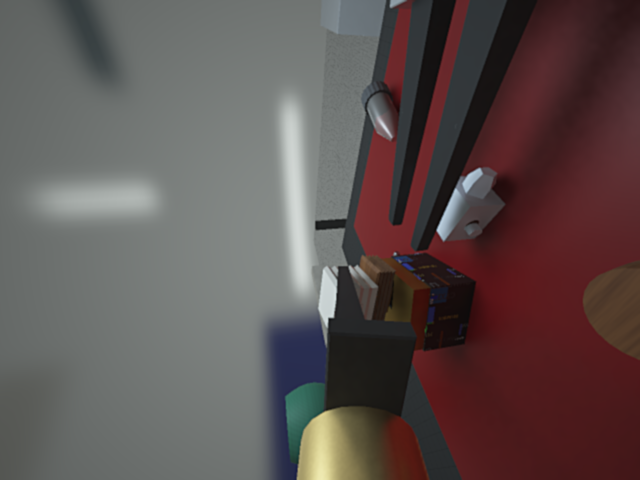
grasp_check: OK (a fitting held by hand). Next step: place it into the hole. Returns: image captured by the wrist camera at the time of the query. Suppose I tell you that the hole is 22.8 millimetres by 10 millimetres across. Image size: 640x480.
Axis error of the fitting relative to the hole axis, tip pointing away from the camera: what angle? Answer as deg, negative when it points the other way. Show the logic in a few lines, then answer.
If it were straight, the fitting would be seen about 66° from end-on
It's seen about 58° from end-on
Its rear end leans 66 - 58 = 8° nearer to the camera, so its tip points further from the camera
=> +8

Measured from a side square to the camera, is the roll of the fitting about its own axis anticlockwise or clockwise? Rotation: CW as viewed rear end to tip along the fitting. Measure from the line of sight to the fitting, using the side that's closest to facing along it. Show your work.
Across its tip, its midline runs from (384, 308) to (390, 284)
Square to the camera, that would run from (389, 311) to (385, 282)
So it's rolled about 34° clockwise
=> Clockwise

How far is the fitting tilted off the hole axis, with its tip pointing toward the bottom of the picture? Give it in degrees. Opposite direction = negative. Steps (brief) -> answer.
Tip at (387, 296)
30 mm back along its center line: (351, 298)
If it were straight, that would be at (349, 301)
The difference has a component of 2.5 px toward the top of the picture
At about 1.4 px/mm, that's 2.5 / 1.4 = 1.8 mm
Its rear end leans asin(1.8 / 30) = 3° that way, so its tip points toward the bottom of the picture
=> +3

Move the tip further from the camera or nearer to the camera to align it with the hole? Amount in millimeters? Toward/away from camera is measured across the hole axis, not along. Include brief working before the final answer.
Tip at (387, 296), hole at (389, 291)
Gap along the axis ≈ 2.6 mm
Pushed straight in, it lands at (390, 296)
Its miss has a component of 0.1 px nearer to the camera
Scale that way ≈ 0.55 px/mm
Offset = 0.1 / 0.55 = 0.2 mm
=> 0.2 mm further

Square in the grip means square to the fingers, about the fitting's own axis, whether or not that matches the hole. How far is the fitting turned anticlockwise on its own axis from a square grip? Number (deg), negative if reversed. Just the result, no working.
0
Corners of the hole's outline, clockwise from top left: (387, 275), (393, 281), (391, 307), (385, 301)
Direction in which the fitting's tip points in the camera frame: [0.96, 0.01, 0.29]
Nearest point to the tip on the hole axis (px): (386, 291)
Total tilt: 9°
